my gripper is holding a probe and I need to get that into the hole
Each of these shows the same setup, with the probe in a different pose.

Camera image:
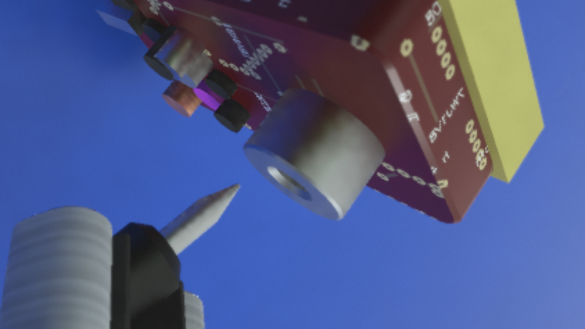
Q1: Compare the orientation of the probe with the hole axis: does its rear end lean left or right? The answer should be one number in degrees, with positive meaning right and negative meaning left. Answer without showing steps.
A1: -12
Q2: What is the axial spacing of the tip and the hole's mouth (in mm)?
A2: 4.3

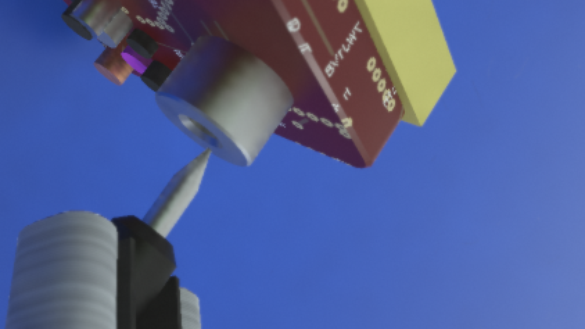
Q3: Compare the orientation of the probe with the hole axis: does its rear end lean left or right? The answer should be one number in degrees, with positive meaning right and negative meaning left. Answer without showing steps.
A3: 1
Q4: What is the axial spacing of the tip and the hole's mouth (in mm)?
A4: 0.6

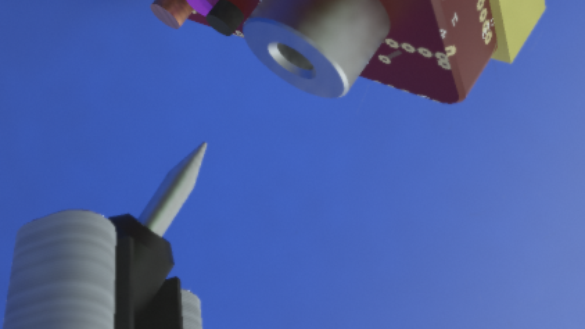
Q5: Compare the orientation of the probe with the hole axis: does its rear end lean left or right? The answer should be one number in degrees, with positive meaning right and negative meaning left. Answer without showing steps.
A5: 3
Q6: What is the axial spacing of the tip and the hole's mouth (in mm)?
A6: 15.3

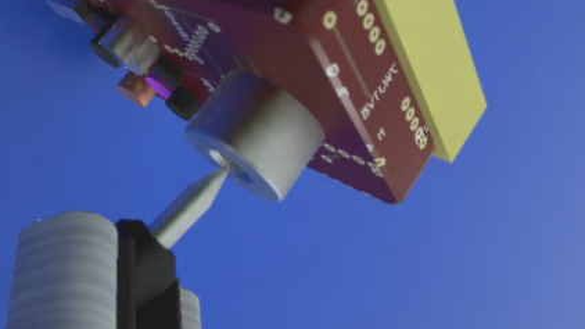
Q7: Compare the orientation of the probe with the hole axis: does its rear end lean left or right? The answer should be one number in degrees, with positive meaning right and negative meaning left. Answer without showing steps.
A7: -8
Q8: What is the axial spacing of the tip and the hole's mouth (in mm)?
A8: 0.2

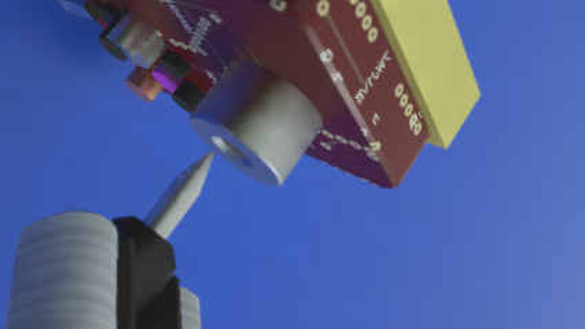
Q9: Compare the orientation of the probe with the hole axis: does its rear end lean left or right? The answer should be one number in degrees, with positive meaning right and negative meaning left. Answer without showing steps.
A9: 0
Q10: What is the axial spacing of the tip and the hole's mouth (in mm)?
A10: 2.2

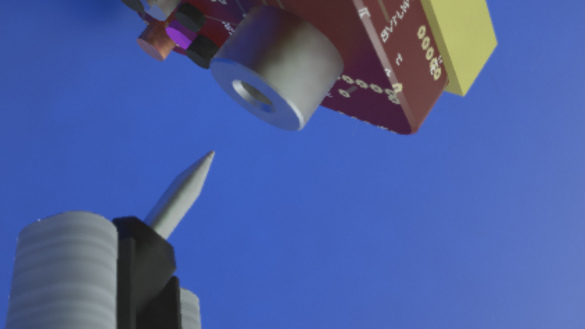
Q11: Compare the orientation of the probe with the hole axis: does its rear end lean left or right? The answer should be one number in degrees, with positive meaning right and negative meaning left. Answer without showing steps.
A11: 0
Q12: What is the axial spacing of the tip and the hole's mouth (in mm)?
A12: 10.5

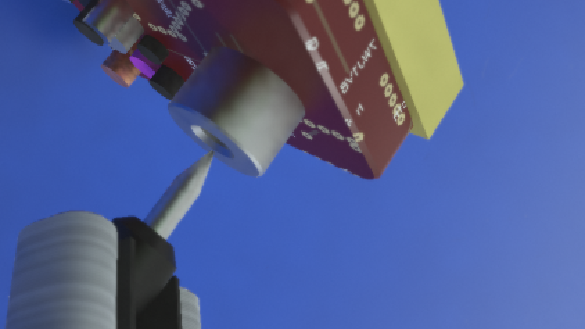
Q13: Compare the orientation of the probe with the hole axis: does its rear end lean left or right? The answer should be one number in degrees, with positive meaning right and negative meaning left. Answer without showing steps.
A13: 0
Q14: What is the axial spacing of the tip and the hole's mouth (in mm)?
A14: 0.8

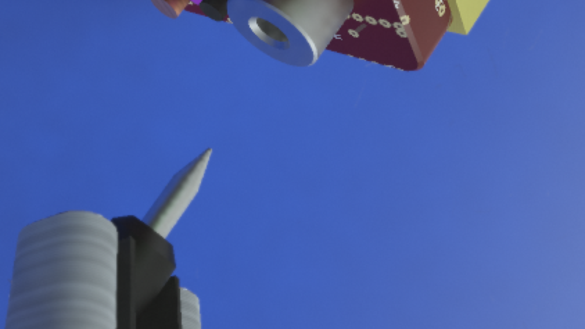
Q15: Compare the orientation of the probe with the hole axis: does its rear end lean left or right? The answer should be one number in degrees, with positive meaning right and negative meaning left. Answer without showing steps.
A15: 1
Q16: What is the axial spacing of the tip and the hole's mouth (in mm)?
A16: 21.2
